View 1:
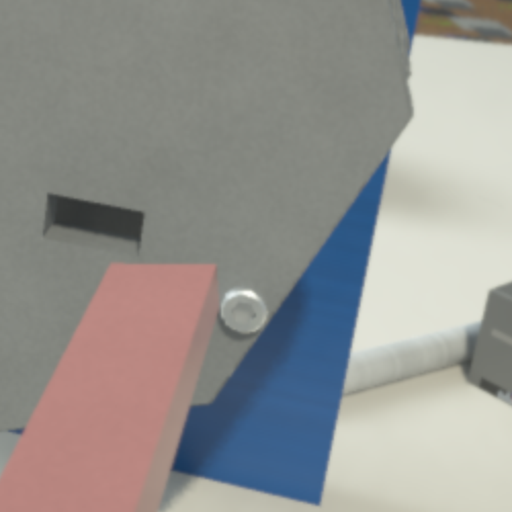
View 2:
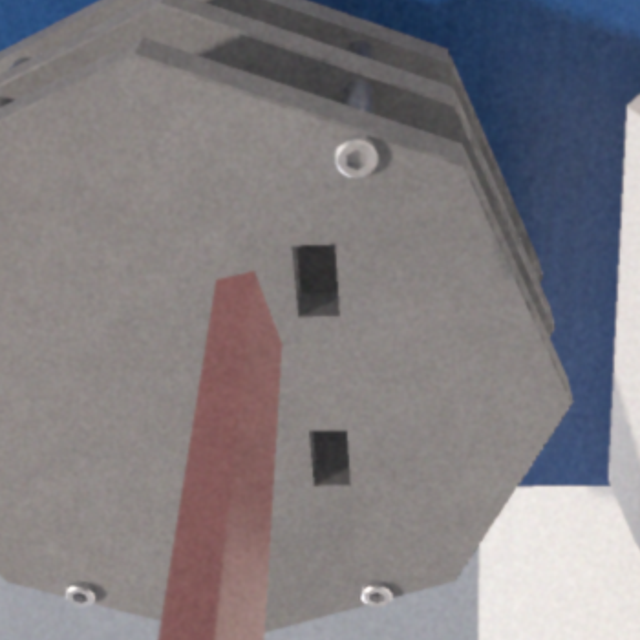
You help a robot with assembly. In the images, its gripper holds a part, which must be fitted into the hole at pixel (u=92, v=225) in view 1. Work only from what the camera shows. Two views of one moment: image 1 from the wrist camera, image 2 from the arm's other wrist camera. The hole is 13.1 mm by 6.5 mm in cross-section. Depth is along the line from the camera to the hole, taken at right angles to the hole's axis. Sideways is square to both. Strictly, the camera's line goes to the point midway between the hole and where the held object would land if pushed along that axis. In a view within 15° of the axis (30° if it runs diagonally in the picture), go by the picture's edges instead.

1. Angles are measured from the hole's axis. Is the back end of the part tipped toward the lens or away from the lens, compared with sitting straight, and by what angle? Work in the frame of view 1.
Away from the lens, 2°
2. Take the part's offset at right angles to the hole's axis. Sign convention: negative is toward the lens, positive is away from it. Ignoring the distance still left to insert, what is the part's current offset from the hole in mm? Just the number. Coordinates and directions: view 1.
-10
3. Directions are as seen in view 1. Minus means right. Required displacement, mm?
11 mm
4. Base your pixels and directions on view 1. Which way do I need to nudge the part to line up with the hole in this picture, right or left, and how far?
Left, 11 mm
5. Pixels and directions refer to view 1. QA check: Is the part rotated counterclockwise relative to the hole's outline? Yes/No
Yes
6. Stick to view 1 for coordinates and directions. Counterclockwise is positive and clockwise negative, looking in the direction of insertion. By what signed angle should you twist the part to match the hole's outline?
-12°
